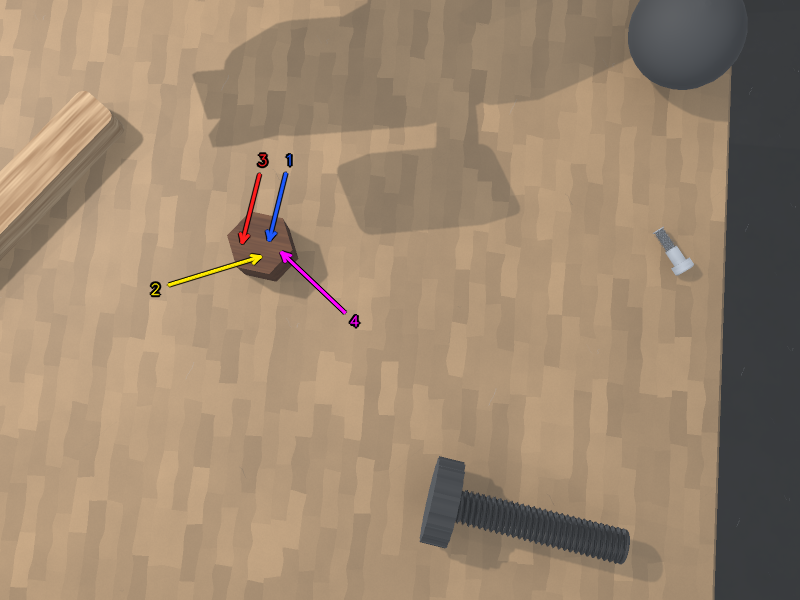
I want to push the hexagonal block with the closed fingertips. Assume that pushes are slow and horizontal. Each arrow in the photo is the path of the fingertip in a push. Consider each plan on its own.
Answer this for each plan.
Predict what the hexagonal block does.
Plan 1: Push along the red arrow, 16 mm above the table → It slides, and turns counterclockwise by about 30° (seen from above).
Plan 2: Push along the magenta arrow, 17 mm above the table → It slides, and turns counterclockwise by about 25° (seen from above).
